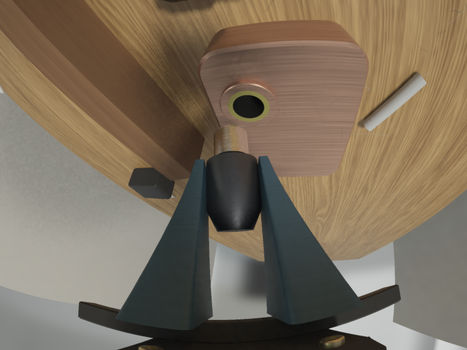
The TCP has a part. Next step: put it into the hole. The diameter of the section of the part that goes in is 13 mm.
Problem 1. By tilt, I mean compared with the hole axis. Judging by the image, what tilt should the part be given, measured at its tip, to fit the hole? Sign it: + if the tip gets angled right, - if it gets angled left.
10°

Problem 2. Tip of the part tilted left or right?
Left

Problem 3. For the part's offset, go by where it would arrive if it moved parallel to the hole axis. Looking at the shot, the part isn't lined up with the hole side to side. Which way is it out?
Left

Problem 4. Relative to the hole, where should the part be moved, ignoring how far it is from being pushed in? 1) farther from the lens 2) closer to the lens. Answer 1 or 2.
2

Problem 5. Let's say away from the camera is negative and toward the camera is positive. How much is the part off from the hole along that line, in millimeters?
-3.2 mm

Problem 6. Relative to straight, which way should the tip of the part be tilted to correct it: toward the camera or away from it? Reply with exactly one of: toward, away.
away
